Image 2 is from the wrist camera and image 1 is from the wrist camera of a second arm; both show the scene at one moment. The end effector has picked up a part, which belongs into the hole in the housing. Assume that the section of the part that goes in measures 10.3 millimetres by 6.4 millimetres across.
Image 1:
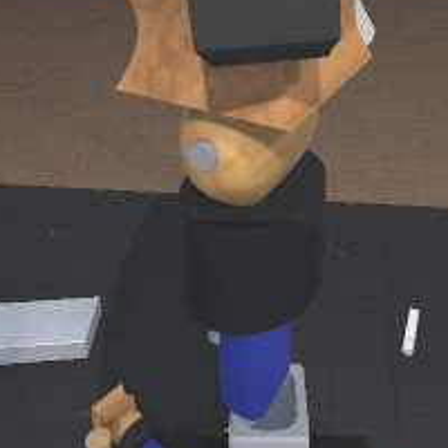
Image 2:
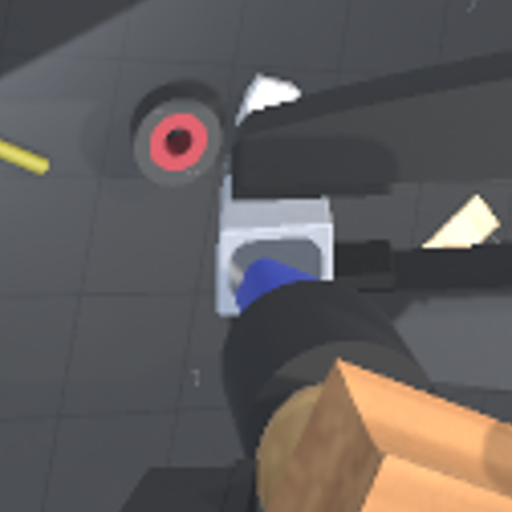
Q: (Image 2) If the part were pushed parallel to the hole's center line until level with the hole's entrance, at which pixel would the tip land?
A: (276,283)
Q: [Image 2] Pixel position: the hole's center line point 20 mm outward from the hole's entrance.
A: (280,357)
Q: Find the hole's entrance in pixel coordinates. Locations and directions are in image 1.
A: (268,397)
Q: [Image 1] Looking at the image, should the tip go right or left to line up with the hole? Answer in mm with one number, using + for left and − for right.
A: -1.5
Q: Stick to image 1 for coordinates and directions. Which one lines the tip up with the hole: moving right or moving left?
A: Right
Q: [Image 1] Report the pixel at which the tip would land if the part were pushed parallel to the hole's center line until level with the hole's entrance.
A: (257,397)
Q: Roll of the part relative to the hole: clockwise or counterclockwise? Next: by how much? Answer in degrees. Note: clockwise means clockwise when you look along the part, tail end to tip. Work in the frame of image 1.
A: Clockwise, 28.4 degrees
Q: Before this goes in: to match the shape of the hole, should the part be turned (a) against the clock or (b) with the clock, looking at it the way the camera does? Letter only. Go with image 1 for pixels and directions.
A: a
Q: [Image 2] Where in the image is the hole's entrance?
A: (276,270)
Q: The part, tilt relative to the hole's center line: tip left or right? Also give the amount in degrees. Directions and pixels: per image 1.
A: Right, 0.3 degrees
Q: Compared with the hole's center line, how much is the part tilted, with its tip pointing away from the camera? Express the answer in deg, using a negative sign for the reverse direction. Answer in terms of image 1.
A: 11.0
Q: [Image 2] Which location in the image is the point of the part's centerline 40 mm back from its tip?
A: (377,495)
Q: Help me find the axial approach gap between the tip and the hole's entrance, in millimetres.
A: 1.0 mm
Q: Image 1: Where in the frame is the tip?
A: (257,390)
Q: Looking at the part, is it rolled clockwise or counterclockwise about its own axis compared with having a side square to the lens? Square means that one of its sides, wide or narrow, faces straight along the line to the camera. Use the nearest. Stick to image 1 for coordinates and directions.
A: Clockwise
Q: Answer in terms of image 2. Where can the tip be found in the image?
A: (276,287)
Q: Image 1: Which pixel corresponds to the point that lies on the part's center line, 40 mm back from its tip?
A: (254,110)
